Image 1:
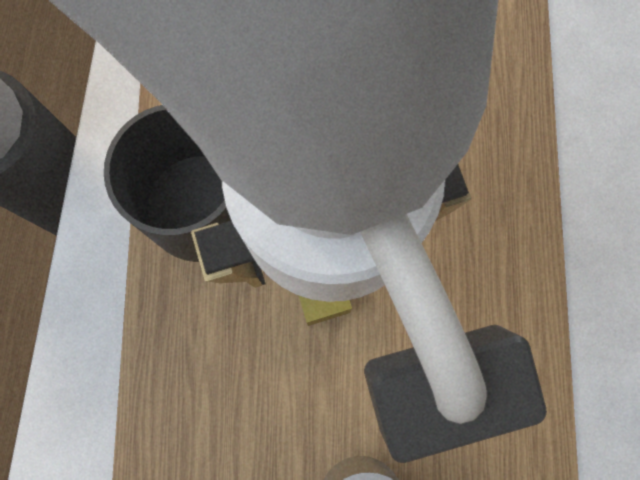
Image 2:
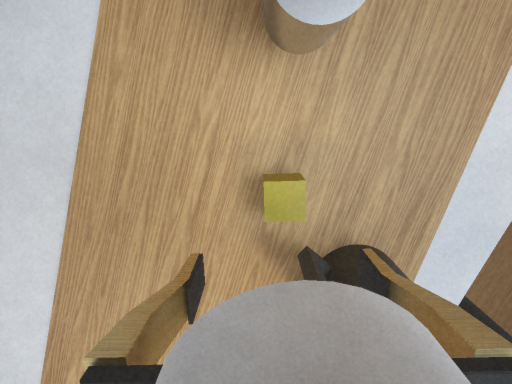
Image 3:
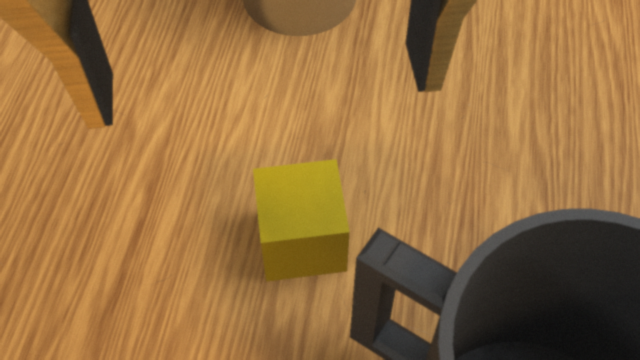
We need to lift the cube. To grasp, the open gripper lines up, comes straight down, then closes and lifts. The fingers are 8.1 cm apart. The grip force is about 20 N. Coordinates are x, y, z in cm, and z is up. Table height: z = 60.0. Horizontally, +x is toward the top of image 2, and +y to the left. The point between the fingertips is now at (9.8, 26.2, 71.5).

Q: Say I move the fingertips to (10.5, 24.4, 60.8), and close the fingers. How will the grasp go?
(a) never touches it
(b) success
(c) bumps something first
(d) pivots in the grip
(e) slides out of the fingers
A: b
